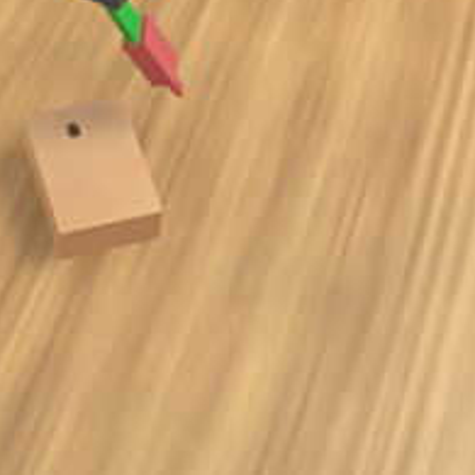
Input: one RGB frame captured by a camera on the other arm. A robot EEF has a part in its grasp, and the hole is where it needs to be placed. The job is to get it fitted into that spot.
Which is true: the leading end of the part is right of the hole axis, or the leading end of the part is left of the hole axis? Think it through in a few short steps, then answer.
Leading end at [181, 92], hole at [73, 130]
Gap along the axis ≈ 4.4 mm
Pushed straight in, it lands at [179, 103]
Its miss has a component of 103.9 px right
Scale that way ≈ 3.93 px/mm
Offset = 103.9 / 3.93 = 26.4 mm
Final answer: Right
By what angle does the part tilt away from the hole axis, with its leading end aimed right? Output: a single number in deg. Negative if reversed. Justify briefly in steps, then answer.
Leading end at [181, 92]
30 mm back along its center line: [135, 30]
If it were straight, that would be at [192, 14]
The difference has a component of 56.0 px left
At about 4.31 px/mm, that's 56.0 / 4.31 = 13.0 mm
Its back end leans asin(13.0 / 30) = 26° that way, so its leading end points right
Final answer: 26
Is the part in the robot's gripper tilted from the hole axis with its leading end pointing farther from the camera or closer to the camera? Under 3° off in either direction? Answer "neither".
Farther
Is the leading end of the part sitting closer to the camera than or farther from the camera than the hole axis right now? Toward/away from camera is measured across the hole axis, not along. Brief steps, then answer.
Leading end at [181, 92], hole at [73, 130]
Gap along the axis ≈ 4.4 mm
Pushed straight in, it lands at [179, 103]
Its miss has a component of 35.8 px farther from the camera
Scale that way ≈ 3.11 px/mm
Offset = 35.8 / 3.11 = 11.5 mm
Final answer: Farther
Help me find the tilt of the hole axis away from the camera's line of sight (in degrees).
36
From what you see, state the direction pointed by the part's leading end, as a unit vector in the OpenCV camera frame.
[0.45, 0.27, 0.85]
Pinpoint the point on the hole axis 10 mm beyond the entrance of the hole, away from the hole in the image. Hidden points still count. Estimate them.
[73, 106]
